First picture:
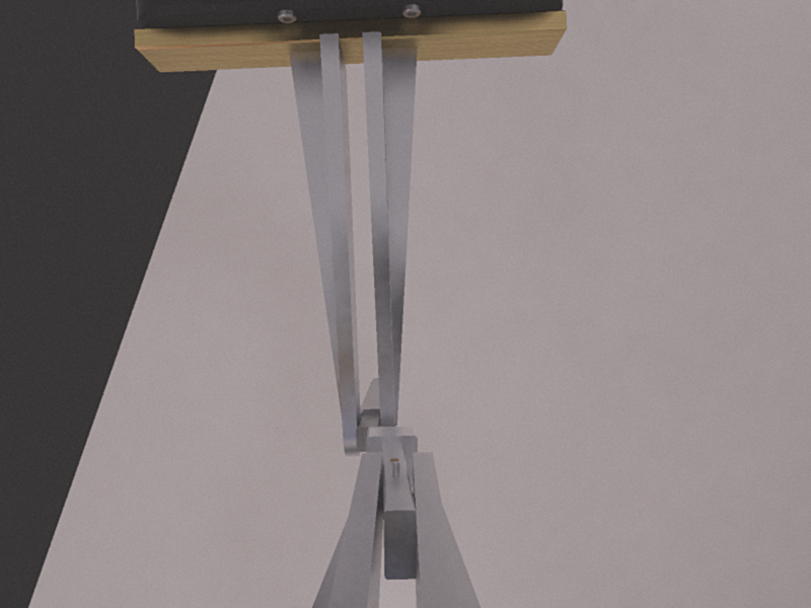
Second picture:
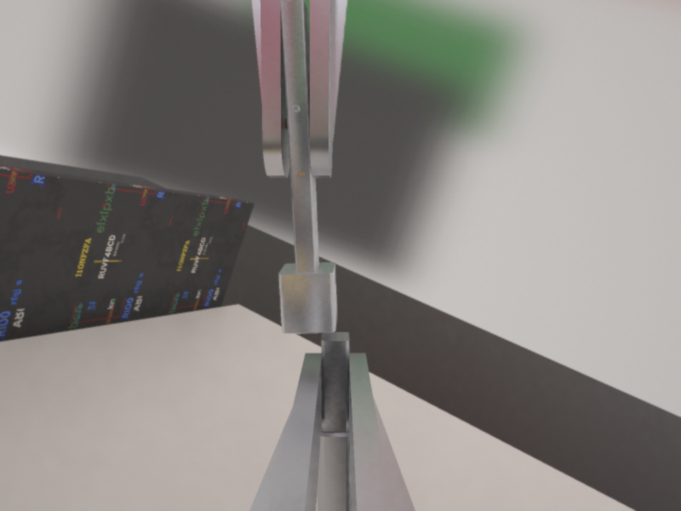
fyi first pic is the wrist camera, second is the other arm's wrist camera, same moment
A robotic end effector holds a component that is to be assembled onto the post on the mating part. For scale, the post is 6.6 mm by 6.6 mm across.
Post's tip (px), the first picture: [368, 439]
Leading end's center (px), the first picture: [391, 450]
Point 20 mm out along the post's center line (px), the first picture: [364, 456]
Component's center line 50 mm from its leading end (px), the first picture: [396, 502]
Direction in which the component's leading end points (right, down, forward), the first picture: [-0.04, 0.02, 1.00]
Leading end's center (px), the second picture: [310, 325]
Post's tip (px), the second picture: [335, 336]
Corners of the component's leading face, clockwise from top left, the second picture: [288, 318], [337, 317], [335, 333], [281, 334]
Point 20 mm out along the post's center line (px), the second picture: [335, 254]
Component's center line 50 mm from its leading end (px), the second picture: [300, 115]
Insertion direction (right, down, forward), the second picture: [0.00, 0.99, 0.17]
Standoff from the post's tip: 1.9 mm
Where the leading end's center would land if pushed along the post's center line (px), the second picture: [310, 332]
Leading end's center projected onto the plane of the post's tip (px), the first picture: [391, 448]
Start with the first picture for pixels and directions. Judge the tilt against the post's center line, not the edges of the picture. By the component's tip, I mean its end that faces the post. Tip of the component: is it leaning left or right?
Left.
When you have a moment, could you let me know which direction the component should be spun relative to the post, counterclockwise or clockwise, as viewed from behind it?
Counterclockwise
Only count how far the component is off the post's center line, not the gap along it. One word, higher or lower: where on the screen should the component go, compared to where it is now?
higher
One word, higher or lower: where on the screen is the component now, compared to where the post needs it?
lower
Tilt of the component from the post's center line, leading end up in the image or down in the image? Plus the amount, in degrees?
Down, 1°
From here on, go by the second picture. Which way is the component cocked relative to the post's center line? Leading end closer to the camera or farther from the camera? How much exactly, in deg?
Farther, 1°
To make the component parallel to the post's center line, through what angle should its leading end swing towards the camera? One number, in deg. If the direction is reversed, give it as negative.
1
